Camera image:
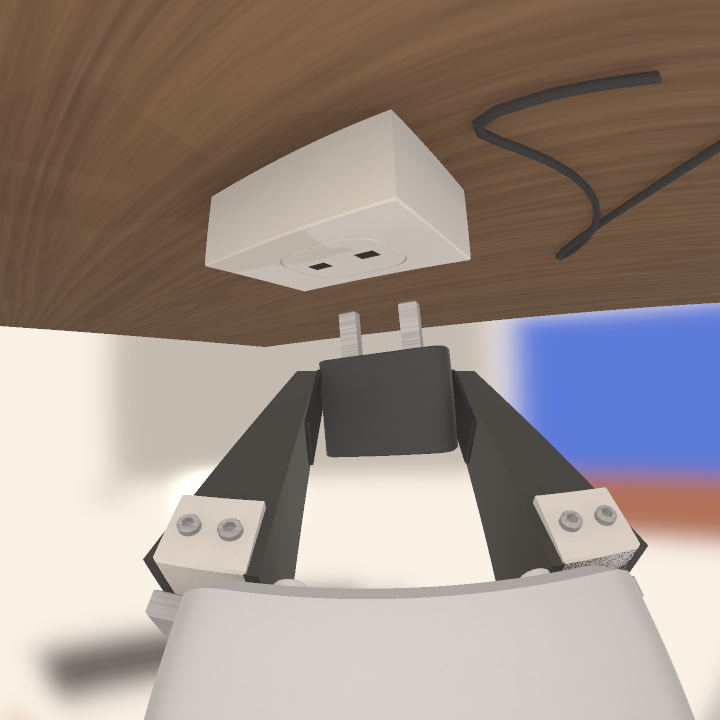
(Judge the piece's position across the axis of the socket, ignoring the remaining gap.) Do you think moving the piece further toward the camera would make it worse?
Yes
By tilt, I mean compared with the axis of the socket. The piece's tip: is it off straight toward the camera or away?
Away, by 2°.
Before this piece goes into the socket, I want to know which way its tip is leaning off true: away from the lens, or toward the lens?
Away from the lens
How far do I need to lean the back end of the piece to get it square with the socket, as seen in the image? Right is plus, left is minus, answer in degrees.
-4°
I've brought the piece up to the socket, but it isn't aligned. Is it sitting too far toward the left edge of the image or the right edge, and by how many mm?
The right edge, 12.4 mm
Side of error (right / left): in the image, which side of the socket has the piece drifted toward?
Right
